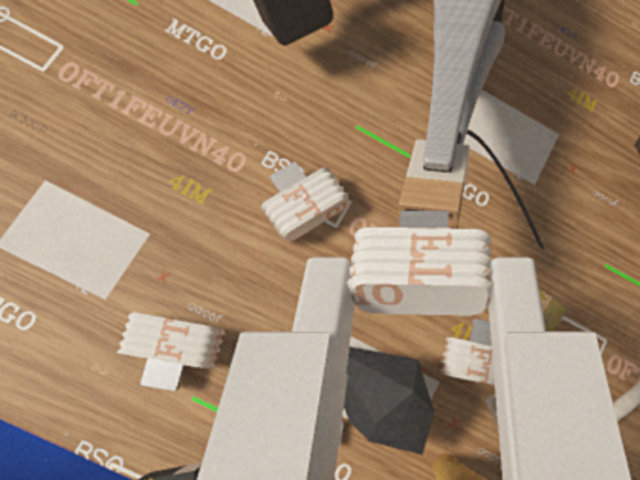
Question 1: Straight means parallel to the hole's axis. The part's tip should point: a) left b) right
b
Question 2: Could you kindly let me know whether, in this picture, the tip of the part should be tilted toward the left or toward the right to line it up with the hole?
The tip should be tilted toward the right.
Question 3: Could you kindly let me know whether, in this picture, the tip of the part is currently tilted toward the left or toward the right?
The tip is tilted toward the left.
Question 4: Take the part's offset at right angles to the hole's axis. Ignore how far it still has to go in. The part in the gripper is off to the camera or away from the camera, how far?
To the camera, 14 mm.
